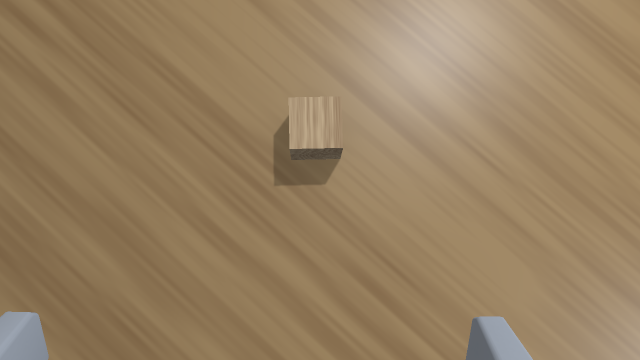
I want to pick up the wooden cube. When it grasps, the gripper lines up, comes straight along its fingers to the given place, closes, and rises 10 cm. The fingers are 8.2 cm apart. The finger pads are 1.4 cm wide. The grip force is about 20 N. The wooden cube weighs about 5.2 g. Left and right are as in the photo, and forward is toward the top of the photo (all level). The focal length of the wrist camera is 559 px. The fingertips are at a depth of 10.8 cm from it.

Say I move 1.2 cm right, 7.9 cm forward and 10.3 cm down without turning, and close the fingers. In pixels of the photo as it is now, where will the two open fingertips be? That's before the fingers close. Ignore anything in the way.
(212, 103) and (417, 106)

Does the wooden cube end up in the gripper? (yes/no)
yes

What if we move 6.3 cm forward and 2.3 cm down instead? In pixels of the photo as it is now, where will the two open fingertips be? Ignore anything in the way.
(107, 67) and (432, 72)

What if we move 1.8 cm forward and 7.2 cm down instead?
(152, 255) and (404, 258)

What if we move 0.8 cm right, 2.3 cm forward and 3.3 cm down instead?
(143, 230) and (460, 234)

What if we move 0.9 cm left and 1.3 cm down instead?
(29, 329) and (408, 333)
